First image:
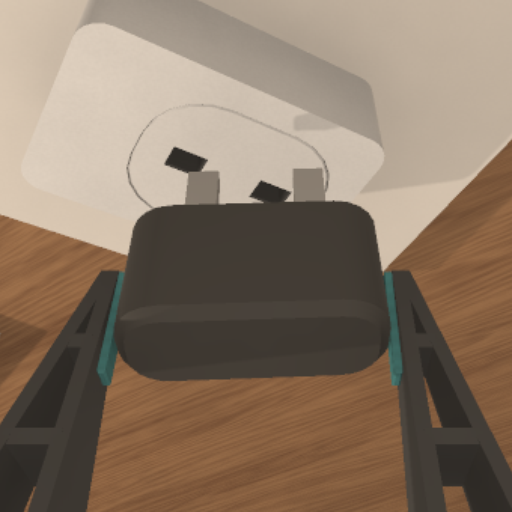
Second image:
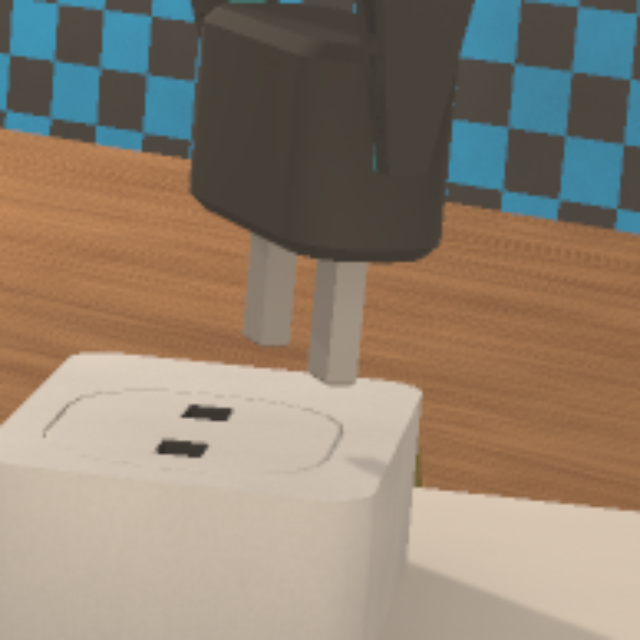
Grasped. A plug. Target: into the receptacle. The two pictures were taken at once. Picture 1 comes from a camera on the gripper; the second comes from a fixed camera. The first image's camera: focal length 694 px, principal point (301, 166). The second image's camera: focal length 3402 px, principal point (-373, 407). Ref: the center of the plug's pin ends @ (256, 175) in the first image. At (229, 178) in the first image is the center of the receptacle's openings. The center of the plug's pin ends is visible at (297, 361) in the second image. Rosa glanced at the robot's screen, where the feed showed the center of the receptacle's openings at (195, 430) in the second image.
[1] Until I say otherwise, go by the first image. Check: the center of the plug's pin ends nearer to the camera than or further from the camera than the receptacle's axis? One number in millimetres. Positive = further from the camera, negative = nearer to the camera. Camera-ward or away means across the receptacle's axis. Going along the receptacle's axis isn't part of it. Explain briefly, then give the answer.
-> The first image: tip at (256, 175), receptacle at (229, 178)
The second image: tip at (297, 361), receptacle at (195, 430)
Let g be the gap along the axis, d the offset away from the first image's camera, and s the offset to the right in the first image
s ≈ 6.0 mm
In the first image it looks -1.1 mm out along the axis: 0.68 g + 0.74 d - 0.02 s = -1.1
In the second image it looks 9.9 mm out along the axis: 0.97 g - 0.06 d - 0.21 s = 9.9
Solving: g = 10.8 mm, d = -11.3 mm
Answer: -11.3
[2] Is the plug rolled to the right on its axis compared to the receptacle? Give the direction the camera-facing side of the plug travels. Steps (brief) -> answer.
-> Across its tip, its midline runs from (189, 177) to (322, 173)
Matched to the receptacle, that would run from (195, 151) to (313, 197)
So it's rolled about 30° to the left
Answer: No
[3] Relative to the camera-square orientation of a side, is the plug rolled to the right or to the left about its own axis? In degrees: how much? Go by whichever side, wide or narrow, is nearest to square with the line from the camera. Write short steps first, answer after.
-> Across its tip, its midline runs from (189, 177) to (322, 173)
Square to the camera, that would run from (189, 174) to (322, 176)
So it's rolled about 3° to the left
Answer: 3° left
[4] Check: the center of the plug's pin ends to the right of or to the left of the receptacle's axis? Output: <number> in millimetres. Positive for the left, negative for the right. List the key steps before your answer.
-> Tip at (256, 175), receptacle at (229, 178)
Gap along the axis ≈ 10.7 mm
Pushed straight in, it lands at (257, 143)
Its miss has a component of 26.1 px to the right
Scale that way ≈ 4.35 px/mm
Offset = 26.1 / 4.35 = 6.0 mm
Answer: -6.0
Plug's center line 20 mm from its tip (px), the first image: (255, 244)
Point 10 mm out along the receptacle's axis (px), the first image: (227, 208)
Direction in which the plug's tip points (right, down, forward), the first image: [-0.04, -0.66, 0.75]
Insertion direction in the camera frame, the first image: [-0.03, -0.66, 0.75]
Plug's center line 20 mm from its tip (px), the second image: (311, 208)
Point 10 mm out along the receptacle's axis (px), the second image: (200, 355)
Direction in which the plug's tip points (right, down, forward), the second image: [-0.04, 0.97, 0.23]
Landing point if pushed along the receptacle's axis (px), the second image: (290, 442)
